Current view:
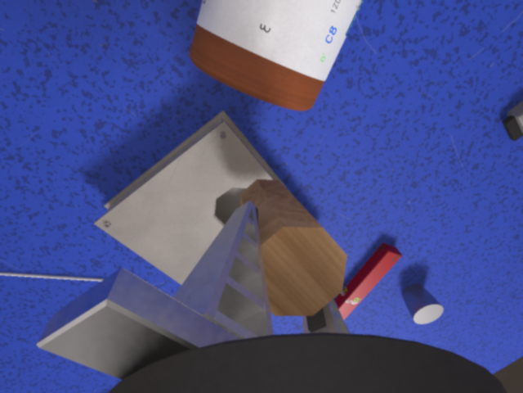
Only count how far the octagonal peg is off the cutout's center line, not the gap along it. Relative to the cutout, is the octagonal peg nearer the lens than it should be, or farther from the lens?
Nearer
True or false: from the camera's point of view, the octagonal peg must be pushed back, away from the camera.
True
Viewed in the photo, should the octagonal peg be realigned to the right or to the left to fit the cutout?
Left
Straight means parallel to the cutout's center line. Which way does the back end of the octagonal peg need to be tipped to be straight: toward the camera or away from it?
The back end needs to be tipped away from the camera.
